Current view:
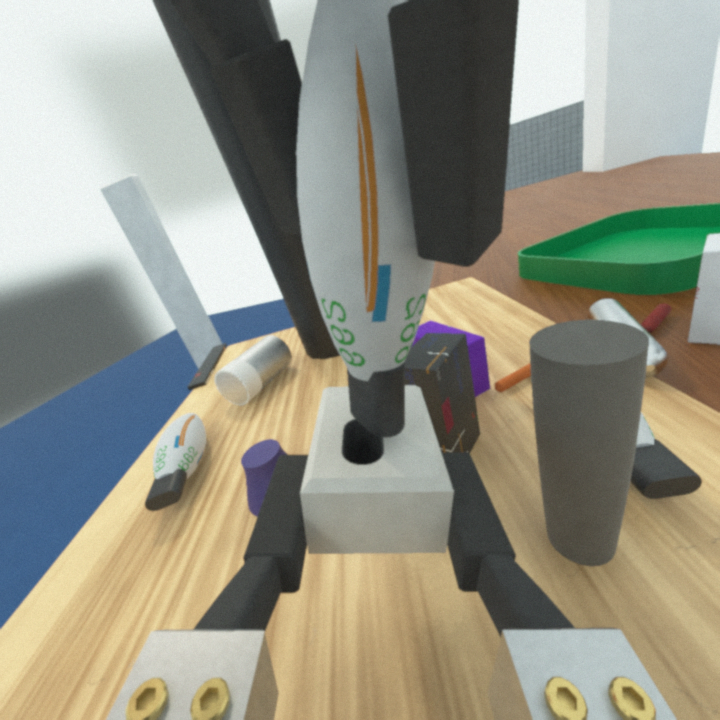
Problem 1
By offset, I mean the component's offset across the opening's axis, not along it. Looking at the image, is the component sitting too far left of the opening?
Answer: No

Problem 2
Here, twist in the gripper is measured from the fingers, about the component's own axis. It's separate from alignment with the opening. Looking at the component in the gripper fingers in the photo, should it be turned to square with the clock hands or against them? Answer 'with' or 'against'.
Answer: against

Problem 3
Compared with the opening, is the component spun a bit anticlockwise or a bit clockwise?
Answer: anticlockwise

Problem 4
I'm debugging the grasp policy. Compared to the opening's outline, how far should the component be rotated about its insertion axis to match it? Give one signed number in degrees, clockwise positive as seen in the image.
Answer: 33°

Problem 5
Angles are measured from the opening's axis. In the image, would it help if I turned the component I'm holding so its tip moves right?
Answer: No

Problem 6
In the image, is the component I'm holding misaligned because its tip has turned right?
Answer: Yes

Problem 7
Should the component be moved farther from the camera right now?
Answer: No

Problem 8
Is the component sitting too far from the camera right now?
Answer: Yes
